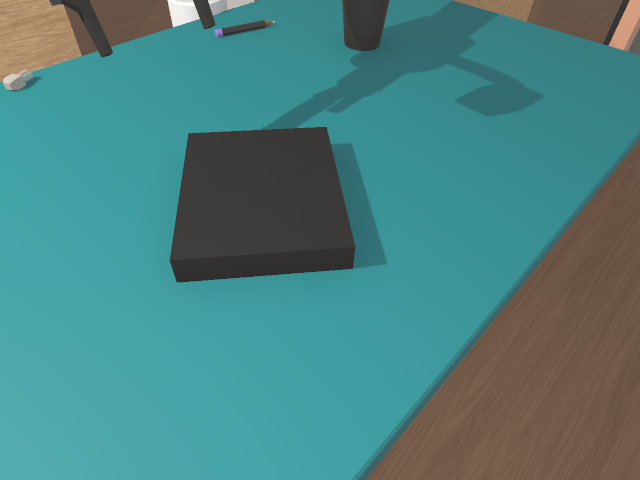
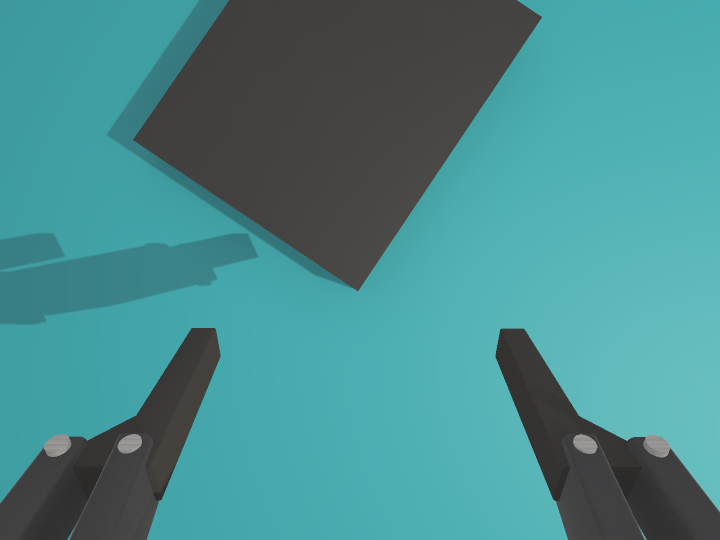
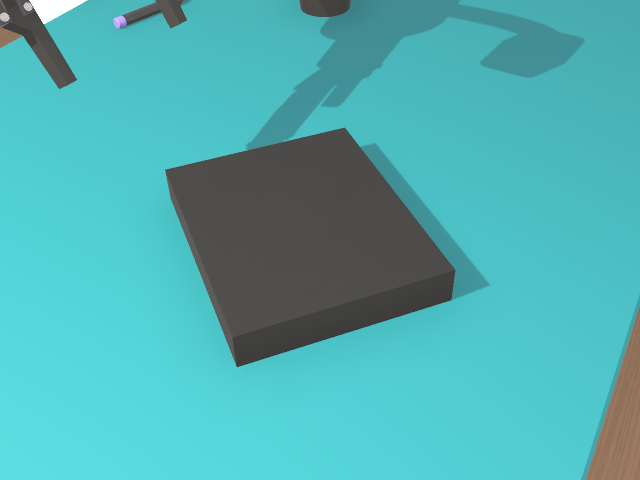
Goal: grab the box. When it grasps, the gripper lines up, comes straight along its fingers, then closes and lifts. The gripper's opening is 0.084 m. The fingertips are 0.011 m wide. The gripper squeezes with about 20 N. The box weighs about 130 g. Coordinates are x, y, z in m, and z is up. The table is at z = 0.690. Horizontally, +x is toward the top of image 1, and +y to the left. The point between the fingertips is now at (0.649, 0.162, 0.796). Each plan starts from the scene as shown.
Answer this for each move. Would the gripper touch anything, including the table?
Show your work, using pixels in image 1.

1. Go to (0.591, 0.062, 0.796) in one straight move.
Path of the gripper's tip: (161, 40) to (279, 75)
Height above the table: 0.106 m to 0.106 m
Nothing is in the way.
Answer: No

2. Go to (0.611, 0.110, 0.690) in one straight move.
Path of the gripper's tip: (161, 40) to (233, 172)
Height above the table: 0.106 m to 0.000 m
After 0.097 m, a finger hits the box at (258, 130).
Answer: Yes

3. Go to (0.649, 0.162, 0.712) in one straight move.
Path of the gripper's tip: (161, 40) to (181, 129)
Height above the table: 0.106 m to 0.022 m
Nothing is in the way.
Answer: No

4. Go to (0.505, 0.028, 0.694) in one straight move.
Path of the gripper's tip: (161, 40) to (322, 255)
Height above the table: 0.106 m to 0.004 m
After 0.172 m, a finger hits the box at (327, 179).
Answer: Yes

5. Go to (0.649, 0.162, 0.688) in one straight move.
Path of the gripper's tip: (161, 40) to (186, 150)
Height above the table: 0.106 m to -0.002 m
After 0.104 m, a finger hits the table at (225, 130).
Answer: Yes
